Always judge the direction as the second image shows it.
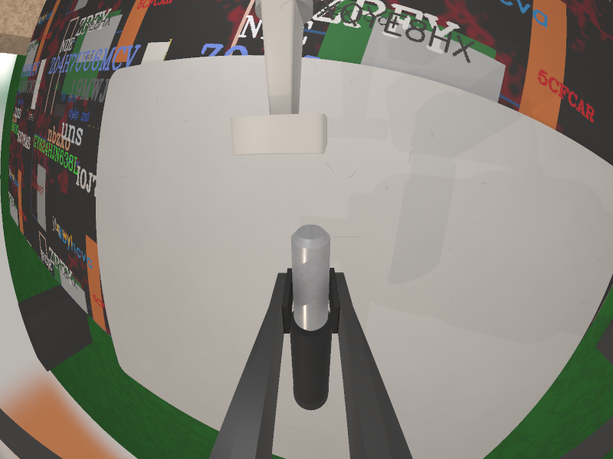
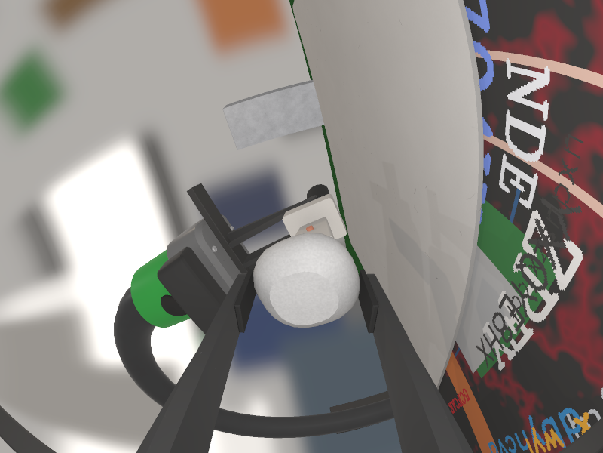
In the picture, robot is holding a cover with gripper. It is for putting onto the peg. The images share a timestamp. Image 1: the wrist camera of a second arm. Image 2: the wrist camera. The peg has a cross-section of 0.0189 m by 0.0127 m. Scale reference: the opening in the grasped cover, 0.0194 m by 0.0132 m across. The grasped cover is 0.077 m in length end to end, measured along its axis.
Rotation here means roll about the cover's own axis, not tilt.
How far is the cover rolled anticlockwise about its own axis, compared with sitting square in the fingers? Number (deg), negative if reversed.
25
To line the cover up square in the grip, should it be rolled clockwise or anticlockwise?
clockwise
